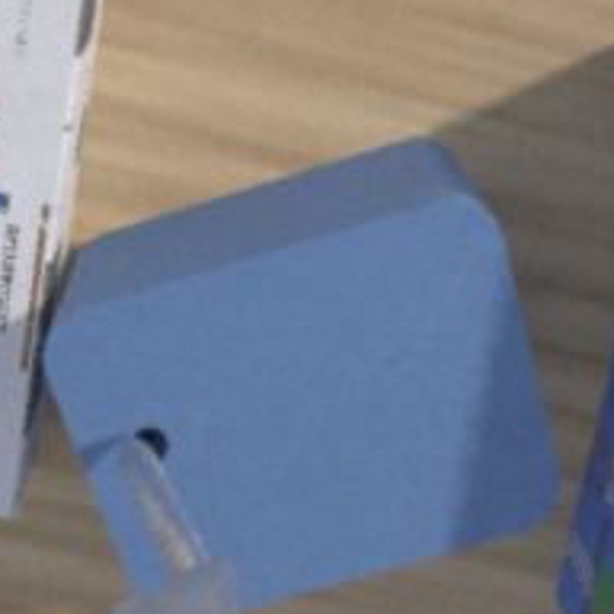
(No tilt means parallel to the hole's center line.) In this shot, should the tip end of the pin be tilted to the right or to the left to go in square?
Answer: It should be tilted to the right.

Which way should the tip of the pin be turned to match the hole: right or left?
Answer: Right

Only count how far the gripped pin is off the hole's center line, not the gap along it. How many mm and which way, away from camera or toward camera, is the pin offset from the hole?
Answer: 1.0 mm toward the camera.

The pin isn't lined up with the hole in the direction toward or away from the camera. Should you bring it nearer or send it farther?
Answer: Farther

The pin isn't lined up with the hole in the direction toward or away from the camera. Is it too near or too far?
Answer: Too near

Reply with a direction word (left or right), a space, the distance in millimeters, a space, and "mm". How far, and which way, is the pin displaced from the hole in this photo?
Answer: left 3.4 mm

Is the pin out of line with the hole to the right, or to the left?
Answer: left

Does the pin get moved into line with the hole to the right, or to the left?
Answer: right
